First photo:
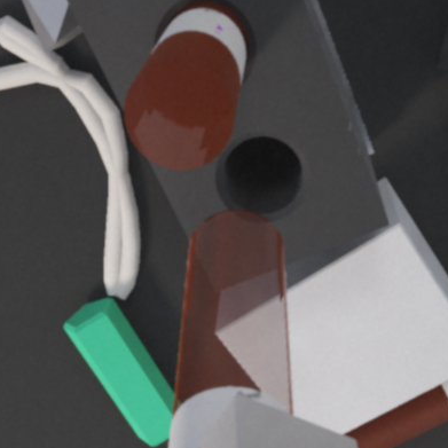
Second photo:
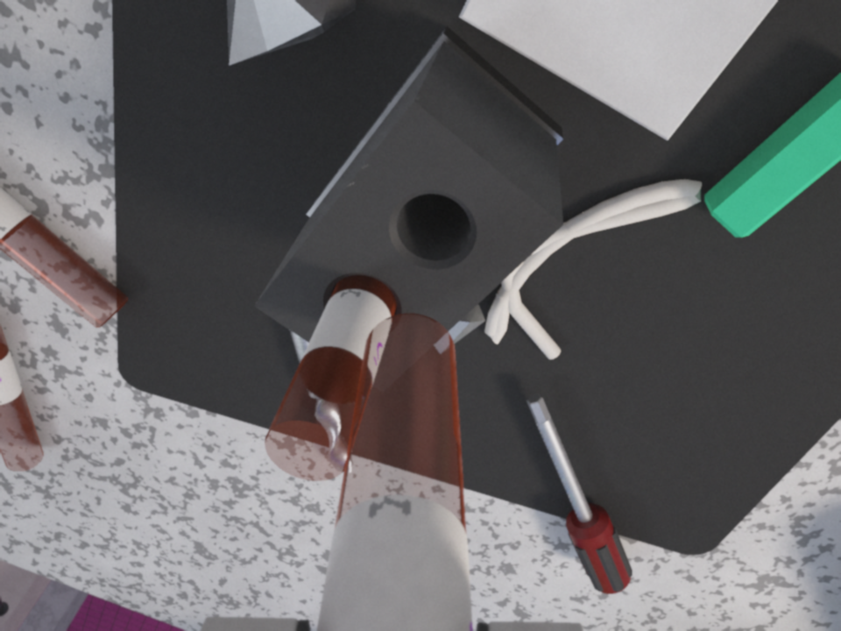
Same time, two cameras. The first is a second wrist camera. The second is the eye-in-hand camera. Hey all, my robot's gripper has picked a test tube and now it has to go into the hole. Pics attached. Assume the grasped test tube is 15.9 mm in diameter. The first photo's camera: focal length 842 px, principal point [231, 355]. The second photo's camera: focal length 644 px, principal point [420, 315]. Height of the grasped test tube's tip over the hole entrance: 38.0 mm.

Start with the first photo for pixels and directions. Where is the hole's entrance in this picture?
[262, 178]
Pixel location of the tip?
[236, 247]
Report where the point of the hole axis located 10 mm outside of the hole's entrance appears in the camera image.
[261, 195]
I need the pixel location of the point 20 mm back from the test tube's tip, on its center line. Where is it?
[235, 321]
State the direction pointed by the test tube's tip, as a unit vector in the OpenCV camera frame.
[0.02, -0.65, 0.76]
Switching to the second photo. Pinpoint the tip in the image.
[410, 349]
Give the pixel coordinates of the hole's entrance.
[432, 231]
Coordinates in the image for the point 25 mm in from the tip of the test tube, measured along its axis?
[405, 442]
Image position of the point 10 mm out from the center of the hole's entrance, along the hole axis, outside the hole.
[426, 253]
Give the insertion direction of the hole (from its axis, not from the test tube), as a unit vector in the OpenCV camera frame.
[0.14, -0.57, 0.81]
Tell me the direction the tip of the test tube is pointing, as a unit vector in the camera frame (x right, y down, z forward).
[0.01, -0.49, 0.87]
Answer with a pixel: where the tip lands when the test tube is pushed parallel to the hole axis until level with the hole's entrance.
[436, 246]
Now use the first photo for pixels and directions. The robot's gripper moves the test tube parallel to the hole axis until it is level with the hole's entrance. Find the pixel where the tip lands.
[244, 173]
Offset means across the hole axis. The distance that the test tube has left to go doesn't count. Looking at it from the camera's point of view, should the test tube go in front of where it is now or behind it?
behind
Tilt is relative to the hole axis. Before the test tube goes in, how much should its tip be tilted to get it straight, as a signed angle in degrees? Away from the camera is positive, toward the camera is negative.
+9.3°
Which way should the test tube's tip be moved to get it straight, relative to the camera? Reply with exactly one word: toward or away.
away
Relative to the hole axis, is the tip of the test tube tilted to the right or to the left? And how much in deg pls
Left, 2.6°
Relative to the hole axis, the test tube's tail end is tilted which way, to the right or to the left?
Right
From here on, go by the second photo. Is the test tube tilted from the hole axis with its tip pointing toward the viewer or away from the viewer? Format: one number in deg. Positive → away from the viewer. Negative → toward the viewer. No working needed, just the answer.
+7.6
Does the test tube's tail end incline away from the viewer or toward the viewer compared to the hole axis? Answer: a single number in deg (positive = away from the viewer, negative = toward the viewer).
-7.6
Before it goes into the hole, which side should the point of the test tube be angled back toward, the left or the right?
It should be angled back toward the right.
